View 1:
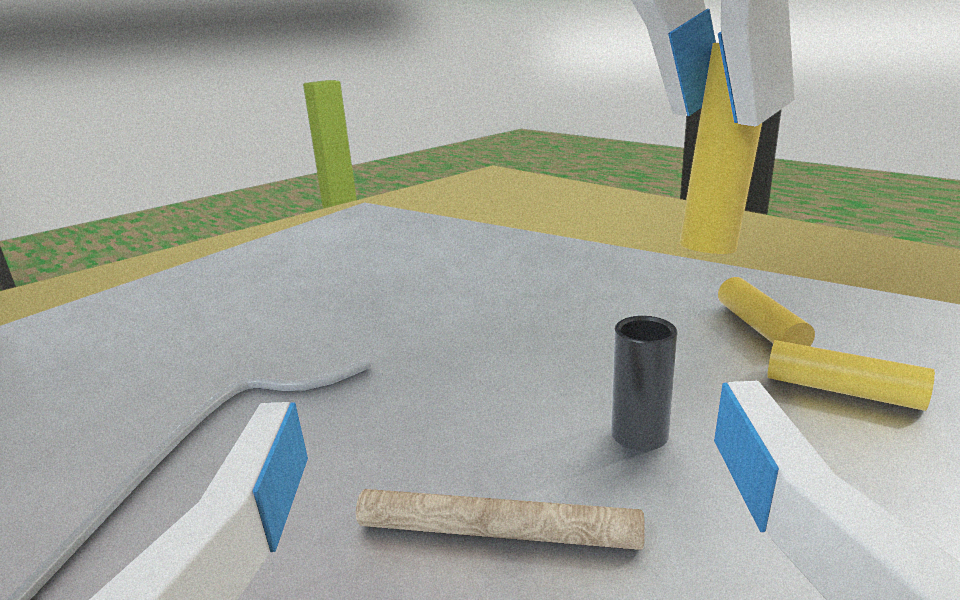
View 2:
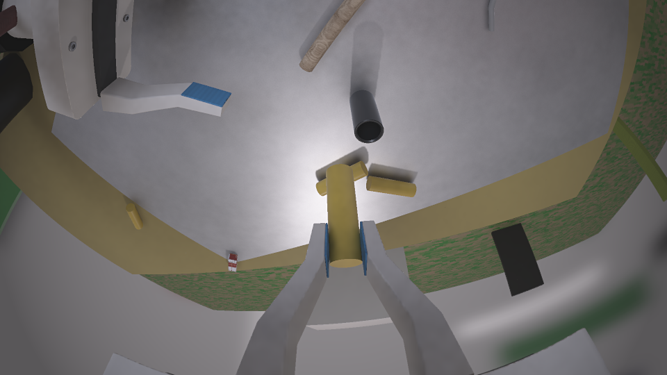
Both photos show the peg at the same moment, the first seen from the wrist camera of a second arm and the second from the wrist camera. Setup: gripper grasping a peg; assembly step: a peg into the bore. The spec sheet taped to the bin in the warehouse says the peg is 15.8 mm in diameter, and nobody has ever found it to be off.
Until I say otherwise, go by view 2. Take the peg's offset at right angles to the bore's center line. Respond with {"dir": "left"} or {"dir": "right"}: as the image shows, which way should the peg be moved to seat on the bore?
{"dir": "right"}
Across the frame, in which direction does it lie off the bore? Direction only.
left
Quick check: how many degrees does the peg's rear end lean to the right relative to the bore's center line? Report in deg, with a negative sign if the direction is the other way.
0
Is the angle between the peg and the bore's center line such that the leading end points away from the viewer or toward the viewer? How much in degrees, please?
toward, 8 degrees
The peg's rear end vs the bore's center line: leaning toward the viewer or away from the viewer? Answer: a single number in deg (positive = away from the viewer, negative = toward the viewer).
8
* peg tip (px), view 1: [707, 246]
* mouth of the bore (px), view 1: [645, 328]
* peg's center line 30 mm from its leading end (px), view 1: [727, 140]
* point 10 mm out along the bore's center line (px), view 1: [647, 301]
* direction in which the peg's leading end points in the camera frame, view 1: [-0.06, 0.94, 0.34]
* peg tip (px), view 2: [339, 172]
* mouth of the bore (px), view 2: [369, 132]
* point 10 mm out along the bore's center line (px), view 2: [371, 141]
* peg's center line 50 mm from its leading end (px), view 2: [345, 255]
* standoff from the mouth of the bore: 35 mm
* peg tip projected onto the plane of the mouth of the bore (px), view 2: [337, 135]
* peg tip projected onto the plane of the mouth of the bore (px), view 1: [697, 353]
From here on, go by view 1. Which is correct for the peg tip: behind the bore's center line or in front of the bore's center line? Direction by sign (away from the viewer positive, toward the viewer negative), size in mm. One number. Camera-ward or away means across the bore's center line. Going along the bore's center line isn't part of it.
-15
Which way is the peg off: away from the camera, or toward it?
toward
